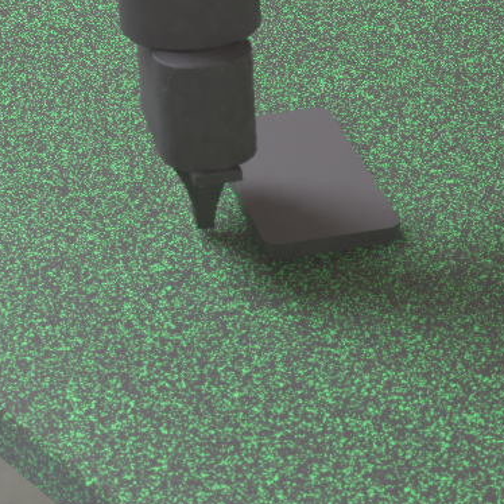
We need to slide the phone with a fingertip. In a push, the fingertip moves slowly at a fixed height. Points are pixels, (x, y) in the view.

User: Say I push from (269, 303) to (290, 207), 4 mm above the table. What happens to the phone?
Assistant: It slides along with almost no turn.
